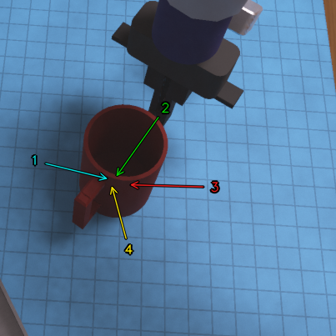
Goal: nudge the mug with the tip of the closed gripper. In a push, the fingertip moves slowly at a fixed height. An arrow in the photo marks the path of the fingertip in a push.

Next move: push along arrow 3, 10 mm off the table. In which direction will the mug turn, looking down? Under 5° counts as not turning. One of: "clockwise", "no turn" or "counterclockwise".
no turn
